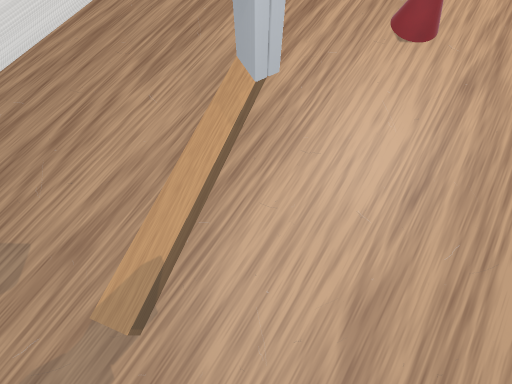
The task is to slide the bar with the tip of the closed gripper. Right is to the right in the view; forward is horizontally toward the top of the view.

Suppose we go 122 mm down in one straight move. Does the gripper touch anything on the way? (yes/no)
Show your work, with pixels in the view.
Path of the gripper's tip: [257, 65] to [257, 180]
Height above the table: 133 mm to 11 mm
Nothing is in the way.
Answer: no
